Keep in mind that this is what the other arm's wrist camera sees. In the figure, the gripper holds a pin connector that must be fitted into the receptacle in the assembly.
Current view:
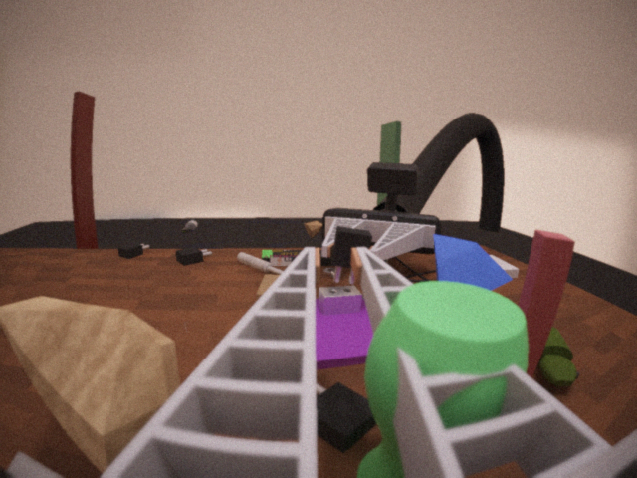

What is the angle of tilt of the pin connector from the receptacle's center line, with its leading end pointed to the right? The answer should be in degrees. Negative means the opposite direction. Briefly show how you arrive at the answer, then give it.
Leading end at [344, 281]
30 mm back along its center line: [351, 245]
If it were straight, that would be at [346, 244]
The difference has a component of 4.8 px to the right
At about 1.35 px/mm, that's 4.8 / 1.35 = 3.6 mm
Its top leans asin(3.6 / 30) = 7° that way, so its leading end points to the left
=> -7

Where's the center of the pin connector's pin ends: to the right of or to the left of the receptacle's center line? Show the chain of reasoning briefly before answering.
Leading end at [344, 281], receptacle at [340, 290]
Gap along the axis ≈ 6.3 mm
Pushed straight in, it lands at [343, 289]
Its miss has a component of 2.9 px to the right
Scale that way ≈ 1.29 px/mm
Offset = 2.9 / 1.29 = 2.2 mm
=> Right

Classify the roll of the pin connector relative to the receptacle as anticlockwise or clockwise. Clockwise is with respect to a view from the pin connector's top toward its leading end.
Clockwise

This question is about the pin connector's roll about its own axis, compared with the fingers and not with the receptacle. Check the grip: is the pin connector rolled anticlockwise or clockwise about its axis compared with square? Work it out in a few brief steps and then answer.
Across its leading end, its midline runs from [333, 280] to [354, 283]
Square in the fingers, that would run from [334, 278] to [354, 284]
So it's rolled about 23° anticlockwise
=> Anticlockwise

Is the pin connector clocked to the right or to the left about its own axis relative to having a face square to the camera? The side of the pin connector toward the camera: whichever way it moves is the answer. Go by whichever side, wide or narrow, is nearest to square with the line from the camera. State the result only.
Right

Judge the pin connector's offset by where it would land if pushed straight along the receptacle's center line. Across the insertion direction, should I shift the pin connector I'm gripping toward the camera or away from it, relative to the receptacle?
I should shift it toward the camera.

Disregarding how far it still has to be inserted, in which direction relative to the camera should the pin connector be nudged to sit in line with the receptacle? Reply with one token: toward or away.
toward
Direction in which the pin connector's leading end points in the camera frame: [-0.16, 0.94, 0.30]
